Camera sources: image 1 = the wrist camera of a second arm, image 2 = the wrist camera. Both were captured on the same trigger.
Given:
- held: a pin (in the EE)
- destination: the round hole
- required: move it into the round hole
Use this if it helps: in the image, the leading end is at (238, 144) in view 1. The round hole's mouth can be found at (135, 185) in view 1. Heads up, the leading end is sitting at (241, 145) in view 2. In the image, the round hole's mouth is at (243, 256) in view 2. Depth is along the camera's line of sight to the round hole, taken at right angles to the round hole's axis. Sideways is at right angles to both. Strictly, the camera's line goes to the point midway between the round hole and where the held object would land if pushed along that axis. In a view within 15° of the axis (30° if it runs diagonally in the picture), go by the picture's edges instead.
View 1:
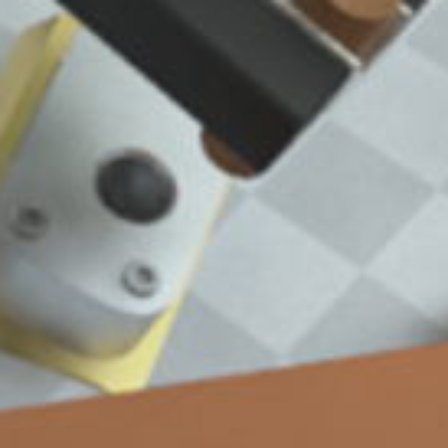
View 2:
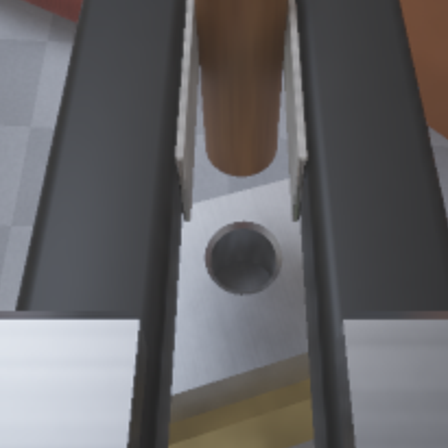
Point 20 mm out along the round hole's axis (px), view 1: (190, 107)
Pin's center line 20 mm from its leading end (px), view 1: (303, 56)
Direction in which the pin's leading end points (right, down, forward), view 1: [-0.20, 0.42, 0.89]
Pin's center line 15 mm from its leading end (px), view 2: (241, 80)
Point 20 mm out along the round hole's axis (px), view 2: (243, 193)
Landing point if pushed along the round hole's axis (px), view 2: (241, 212)
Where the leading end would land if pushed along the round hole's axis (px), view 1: (180, 221)

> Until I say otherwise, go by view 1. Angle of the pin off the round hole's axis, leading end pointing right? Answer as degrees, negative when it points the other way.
0.0

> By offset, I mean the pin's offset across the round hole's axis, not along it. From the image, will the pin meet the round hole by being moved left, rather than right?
Yes
